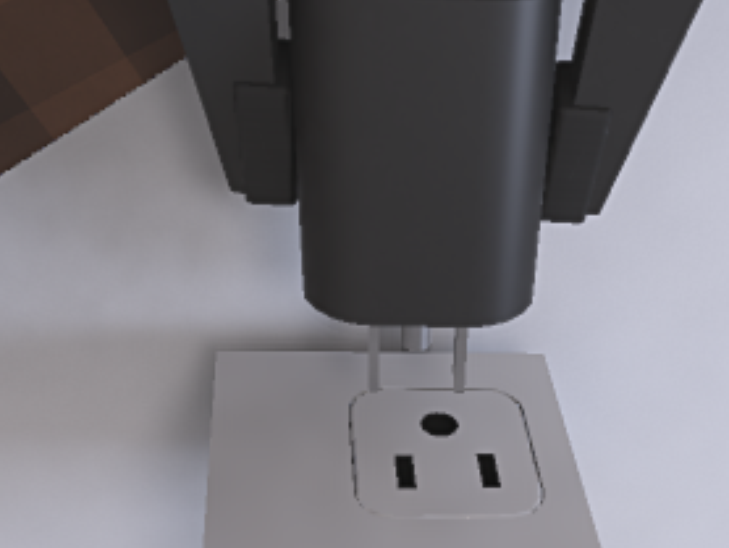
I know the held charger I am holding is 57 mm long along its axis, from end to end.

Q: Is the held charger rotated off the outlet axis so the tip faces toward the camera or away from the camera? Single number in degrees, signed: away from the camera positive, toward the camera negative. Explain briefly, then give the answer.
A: Tip at (416, 364)
50 mm back along its center line: (423, 17)
If it were straight, that would be at (442, 31)
The difference has a component of 13.4 px away from the camera
At about 2.96 px/mm, that's 13.4 / 2.96 = 4.5 mm
Its back end leans asin(4.5 / 50) = 5° that way, so its tip points toward the camera
Answer: -5
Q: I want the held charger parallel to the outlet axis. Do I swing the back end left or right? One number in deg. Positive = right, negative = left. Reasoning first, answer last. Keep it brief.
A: Tip at (416, 364)
50 mm back along its center line: (423, 17)
If it were straight, that would be at (442, 31)
The difference has a component of 21.1 px left
At about 8.13 px/mm, that's 21.1 / 8.13 = 2.6 mm
Its back end leans asin(2.6 / 50) = 3° that way, so its tip points right
Answer: 3
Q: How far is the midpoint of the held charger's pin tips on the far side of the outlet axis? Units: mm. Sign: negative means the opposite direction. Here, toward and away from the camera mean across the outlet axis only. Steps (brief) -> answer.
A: Tip at (416, 364), outlet at (443, 448)
Gap along the axis ≈ 8.5 mm
Pushed straight in, it lands at (412, 408)
Its miss has a component of 37.2 px away from the camera
Scale that way ≈ 4.05 px/mm
Offset = 37.2 / 4.05 = 9.2 mm
Answer: 9.2
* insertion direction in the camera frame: [-0.10, 0.71, 0.70]
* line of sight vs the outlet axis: 50°
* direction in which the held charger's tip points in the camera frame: [-0.05, 0.77, 0.63]
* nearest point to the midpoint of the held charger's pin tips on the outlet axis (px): (448, 405)
